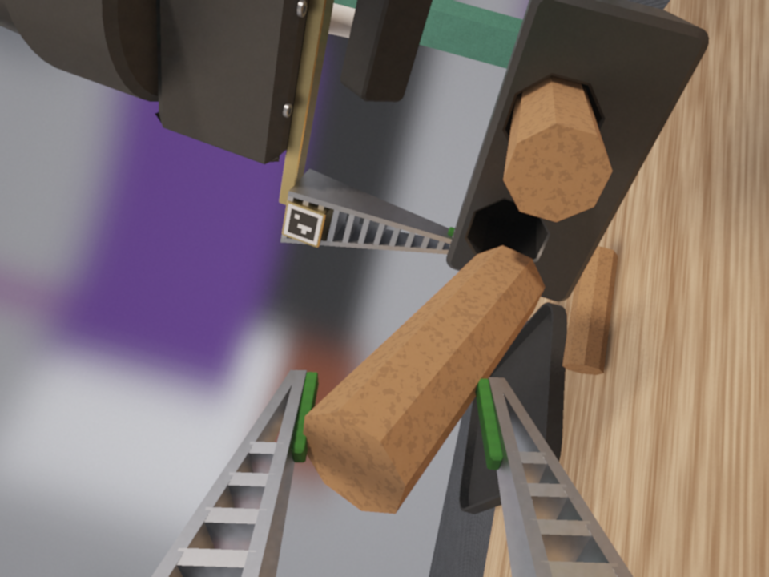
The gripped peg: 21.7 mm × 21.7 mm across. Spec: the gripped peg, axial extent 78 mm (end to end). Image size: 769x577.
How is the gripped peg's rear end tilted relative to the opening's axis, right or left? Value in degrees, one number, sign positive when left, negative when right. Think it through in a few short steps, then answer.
Tip at [505, 282]
50 mm back along its center line: [424, 377]
If it were straight, that would be at [492, 410]
The difference has a component of 71.1 px left
At about 4.65 px/mm, that's 71.1 / 4.65 = 15.3 mm
Its rear end leans asin(15.3 / 50) = 18° that way, so its tip points right
Answer: 18

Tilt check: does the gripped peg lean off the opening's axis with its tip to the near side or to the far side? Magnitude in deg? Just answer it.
far side, 5°

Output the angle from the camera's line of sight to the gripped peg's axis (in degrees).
33°

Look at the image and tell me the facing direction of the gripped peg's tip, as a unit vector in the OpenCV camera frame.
[0.53, -0.42, 0.73]

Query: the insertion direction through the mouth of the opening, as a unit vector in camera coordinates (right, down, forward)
[0.25, -0.55, 0.79]

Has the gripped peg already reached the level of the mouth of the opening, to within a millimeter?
no

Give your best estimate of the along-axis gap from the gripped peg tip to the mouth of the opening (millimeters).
27.8 mm

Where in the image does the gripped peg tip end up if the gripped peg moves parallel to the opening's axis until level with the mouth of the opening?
[509, 238]
